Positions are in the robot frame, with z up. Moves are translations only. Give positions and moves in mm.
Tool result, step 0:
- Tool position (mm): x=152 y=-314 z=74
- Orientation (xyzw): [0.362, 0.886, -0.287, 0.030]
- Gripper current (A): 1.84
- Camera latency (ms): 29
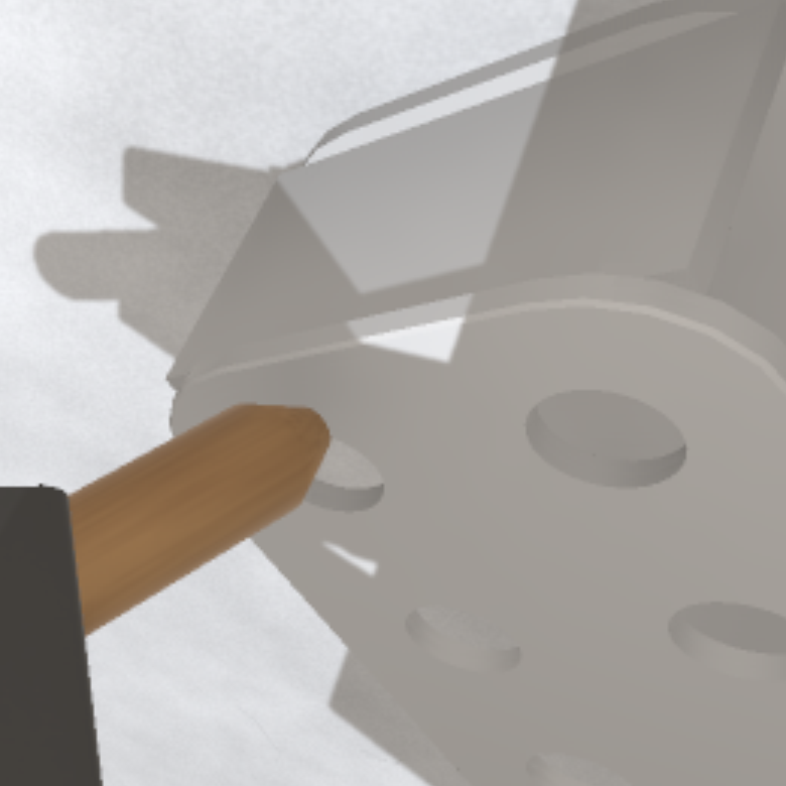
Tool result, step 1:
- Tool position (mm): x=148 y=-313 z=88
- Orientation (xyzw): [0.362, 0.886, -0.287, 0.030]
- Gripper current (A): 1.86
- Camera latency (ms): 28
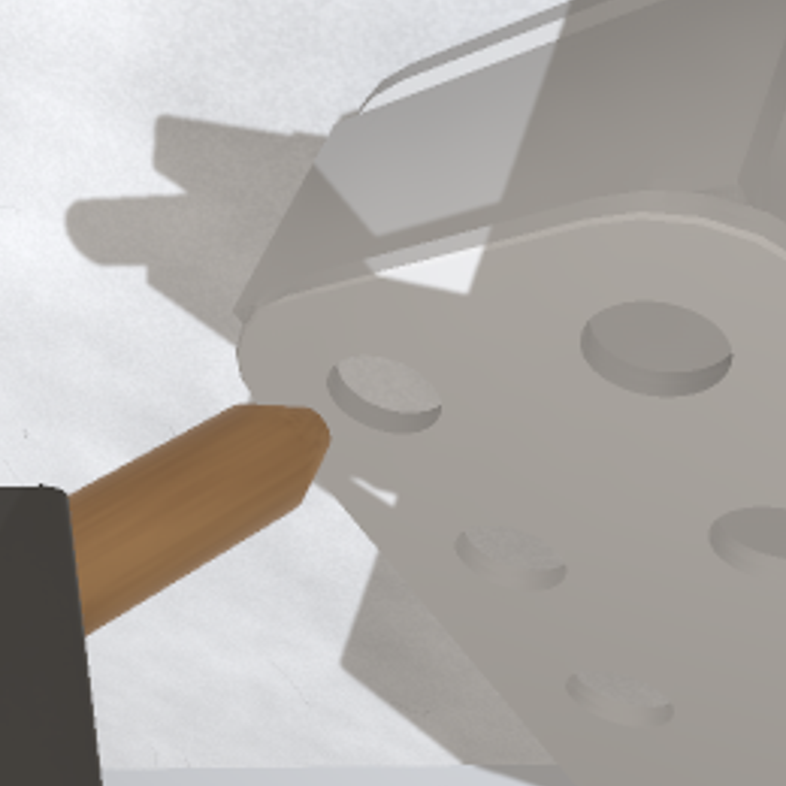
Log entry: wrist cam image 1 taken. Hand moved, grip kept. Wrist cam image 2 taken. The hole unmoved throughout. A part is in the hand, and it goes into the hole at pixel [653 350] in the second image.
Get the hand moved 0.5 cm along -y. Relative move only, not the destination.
x=0 y=-5 z=0

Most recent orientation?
[0.362, 0.886, -0.287, 0.030]

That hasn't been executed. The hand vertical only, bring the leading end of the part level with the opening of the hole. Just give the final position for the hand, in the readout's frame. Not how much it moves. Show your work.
Now at x=148 y=-313 z=88
Move by x=0 y=0 z=-18
x: 148 + 0 = 148
y: -313 + 0 = -313
z: 88 - 18 = 70
Final answer: x=148 y=-313 z=70

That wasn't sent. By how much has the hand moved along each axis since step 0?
x=-4 y=1 z=14
